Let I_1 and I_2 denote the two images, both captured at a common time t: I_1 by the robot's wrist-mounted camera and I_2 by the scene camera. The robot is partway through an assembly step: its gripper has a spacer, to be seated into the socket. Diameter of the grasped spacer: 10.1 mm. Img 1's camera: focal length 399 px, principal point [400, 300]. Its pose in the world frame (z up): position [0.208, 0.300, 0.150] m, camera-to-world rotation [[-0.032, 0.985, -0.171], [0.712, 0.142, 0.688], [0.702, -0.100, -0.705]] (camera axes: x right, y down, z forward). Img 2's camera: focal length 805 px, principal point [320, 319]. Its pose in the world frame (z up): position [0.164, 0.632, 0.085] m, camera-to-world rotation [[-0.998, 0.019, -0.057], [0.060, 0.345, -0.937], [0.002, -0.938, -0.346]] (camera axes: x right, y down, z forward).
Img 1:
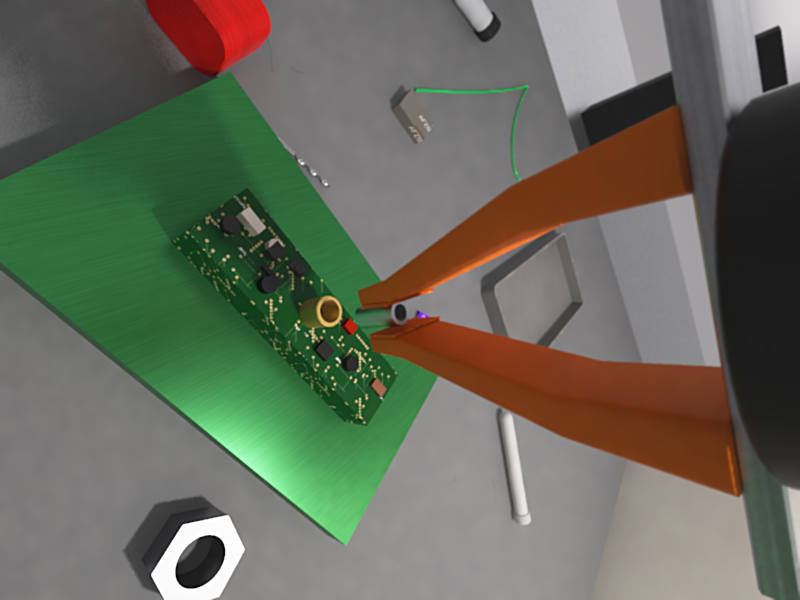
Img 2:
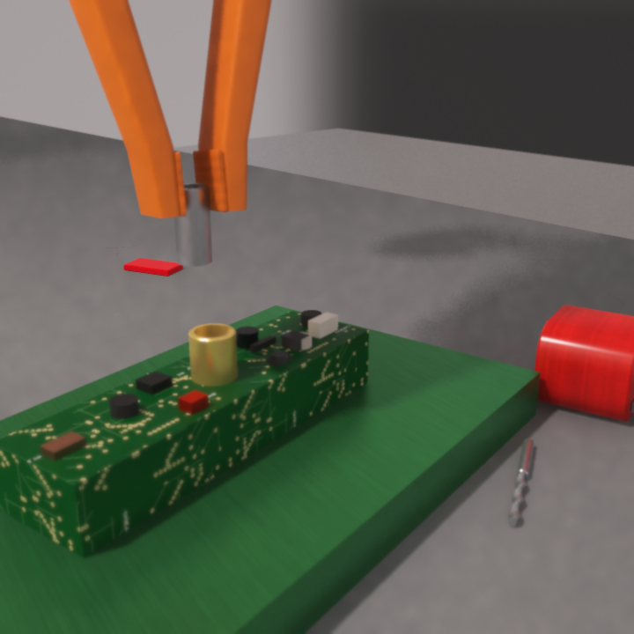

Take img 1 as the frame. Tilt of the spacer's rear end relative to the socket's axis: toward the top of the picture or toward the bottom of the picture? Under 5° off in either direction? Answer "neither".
neither
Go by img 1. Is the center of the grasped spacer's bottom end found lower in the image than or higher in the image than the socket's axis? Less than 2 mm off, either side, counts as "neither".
lower
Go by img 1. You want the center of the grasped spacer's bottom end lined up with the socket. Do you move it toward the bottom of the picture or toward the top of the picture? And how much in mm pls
up, 4.2 mm
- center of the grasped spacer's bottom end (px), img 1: [364, 316]
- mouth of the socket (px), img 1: [330, 311]
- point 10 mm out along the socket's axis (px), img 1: [343, 309]
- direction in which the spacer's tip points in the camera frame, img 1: [-0.70, 0.10, 0.71]
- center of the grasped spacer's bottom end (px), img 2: [194, 261]
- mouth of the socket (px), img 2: [212, 331]
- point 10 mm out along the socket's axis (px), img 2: [210, 299]
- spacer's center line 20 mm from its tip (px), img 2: [191, 192]
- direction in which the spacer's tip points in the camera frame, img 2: [0.00, 0.94, 0.35]
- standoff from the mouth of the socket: 22.4 mm
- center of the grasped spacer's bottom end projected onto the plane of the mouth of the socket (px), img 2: [198, 333]
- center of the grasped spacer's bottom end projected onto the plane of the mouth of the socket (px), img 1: [333, 319]
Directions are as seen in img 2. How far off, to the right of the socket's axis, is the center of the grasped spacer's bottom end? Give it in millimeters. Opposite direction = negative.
-4.0
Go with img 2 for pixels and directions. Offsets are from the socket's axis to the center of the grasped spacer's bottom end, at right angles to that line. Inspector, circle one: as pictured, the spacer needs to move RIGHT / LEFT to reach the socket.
Right
